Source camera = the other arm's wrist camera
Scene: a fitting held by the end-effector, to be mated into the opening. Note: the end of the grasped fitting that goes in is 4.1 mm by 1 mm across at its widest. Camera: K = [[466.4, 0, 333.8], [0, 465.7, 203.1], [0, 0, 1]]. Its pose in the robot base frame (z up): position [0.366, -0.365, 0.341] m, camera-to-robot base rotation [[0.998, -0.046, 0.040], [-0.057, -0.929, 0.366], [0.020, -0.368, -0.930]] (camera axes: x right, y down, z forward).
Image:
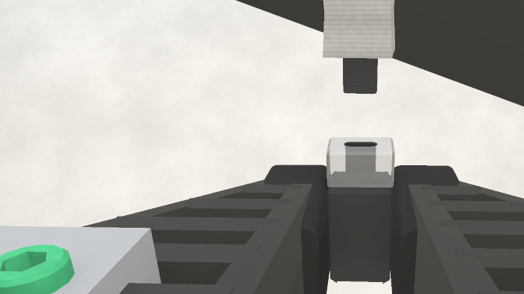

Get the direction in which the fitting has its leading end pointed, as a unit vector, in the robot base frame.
[0.00, -0.65, -0.76]
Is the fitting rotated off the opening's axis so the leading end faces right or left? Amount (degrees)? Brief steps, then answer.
Leading end at (360, 92)
10 mm back along its center line: (360, 1)
If it were straight, that would be at (360, 1)
The difference has a component of 0.0 px left
At about 9.16 px/mm, that's 0.0 / 9.16 = 0.0 mm
Its tail end leans asin(0.0 / 10) = 0° that way
Answer: 0°
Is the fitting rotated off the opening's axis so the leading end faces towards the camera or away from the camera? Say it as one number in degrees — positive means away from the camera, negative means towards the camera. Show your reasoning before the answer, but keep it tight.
If it were straight, the fitting would be seen about 75° from end-on
It's seen about 75° from end-on
Its tail end leans 75 - 75 = 0°
Answer: 0
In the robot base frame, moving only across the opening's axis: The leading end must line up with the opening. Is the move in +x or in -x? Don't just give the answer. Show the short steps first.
Move right ≈ 0.1 mm, along [0.99, -0.08, 0.07]
Move away from the camera ≈ 10.9 mm, along [0.11, 0.76, -0.65]
x: 0.1 × 0.99 + 10.9 × 0.11 = 1.3 mm
Answer: +x
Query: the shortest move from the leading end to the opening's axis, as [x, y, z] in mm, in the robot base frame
[1.3, 8.2, -7.0]
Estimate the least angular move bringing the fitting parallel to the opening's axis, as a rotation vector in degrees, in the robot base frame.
[0, 0, 0]
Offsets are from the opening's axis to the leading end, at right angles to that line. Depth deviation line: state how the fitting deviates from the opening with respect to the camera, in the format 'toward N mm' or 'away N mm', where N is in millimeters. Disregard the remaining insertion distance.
toward 10.9 mm
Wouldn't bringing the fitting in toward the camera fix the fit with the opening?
No
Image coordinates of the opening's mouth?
(360, 144)
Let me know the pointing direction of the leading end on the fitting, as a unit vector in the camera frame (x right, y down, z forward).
[0.02, 0.88, 0.47]
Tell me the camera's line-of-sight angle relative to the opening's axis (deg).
69°
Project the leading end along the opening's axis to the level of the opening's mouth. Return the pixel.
(359, 173)
